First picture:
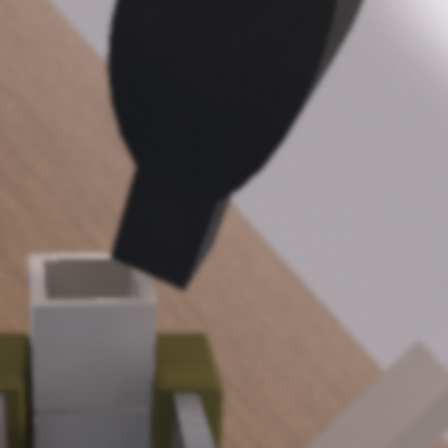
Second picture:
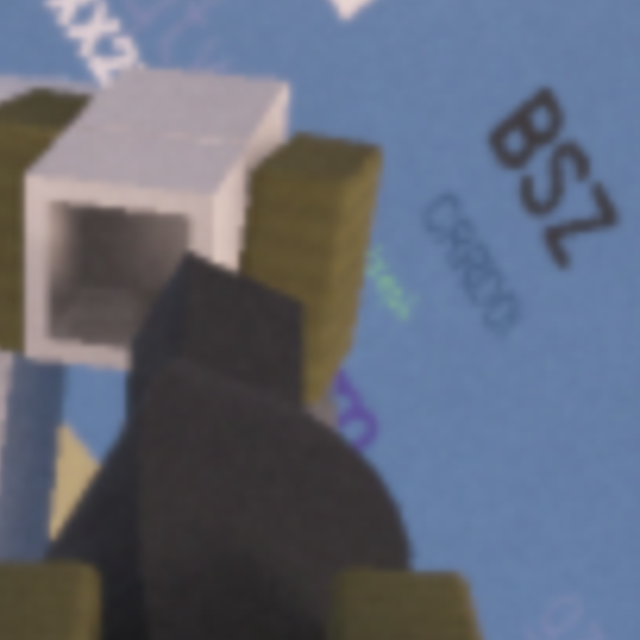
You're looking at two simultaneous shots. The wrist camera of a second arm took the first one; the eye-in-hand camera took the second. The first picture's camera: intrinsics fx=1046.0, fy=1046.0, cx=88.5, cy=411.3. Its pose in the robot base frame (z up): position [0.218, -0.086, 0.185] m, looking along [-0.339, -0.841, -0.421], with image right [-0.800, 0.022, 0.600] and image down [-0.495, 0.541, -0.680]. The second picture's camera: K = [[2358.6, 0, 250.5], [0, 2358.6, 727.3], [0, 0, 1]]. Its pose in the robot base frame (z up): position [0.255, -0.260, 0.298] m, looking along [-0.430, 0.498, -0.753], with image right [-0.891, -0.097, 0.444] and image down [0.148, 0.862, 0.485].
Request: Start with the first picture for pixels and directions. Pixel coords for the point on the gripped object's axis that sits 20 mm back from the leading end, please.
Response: (210, 107)

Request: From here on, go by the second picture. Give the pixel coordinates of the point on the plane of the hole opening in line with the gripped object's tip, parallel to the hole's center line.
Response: (224, 305)

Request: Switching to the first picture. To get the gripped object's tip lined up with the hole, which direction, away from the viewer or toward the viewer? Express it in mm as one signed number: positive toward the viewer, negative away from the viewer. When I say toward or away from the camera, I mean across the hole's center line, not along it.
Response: -0.3

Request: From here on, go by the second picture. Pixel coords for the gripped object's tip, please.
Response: (215, 320)

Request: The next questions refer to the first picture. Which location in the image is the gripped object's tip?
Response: (161, 253)

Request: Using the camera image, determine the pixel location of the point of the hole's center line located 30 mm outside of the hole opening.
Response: (93, 15)

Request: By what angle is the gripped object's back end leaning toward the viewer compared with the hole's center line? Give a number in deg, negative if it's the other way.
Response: 16

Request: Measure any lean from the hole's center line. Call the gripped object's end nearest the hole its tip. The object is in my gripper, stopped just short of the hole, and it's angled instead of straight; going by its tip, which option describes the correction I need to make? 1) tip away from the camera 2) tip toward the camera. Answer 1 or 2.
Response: 2

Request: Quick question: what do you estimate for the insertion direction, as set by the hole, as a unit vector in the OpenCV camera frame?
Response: [-0.01, 0.84, 0.54]

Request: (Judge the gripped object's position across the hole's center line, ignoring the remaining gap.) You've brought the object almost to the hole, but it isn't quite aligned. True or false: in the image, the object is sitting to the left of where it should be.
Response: False

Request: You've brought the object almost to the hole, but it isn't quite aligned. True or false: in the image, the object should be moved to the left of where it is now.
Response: True

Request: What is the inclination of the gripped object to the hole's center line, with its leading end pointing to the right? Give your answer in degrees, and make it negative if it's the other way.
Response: -12

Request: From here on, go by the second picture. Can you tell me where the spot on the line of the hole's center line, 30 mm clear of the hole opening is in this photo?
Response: (15, 425)

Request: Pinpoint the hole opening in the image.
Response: (117, 278)

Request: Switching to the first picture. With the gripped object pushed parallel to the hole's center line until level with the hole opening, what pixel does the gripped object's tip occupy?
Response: (160, 280)

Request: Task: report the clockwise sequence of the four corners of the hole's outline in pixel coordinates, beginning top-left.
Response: (43, 259), (131, 258), (140, 297), (46, 299)

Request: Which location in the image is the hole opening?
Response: (90, 277)

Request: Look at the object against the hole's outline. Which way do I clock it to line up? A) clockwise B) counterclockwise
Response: B

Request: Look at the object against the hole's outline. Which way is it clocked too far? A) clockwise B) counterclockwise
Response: A
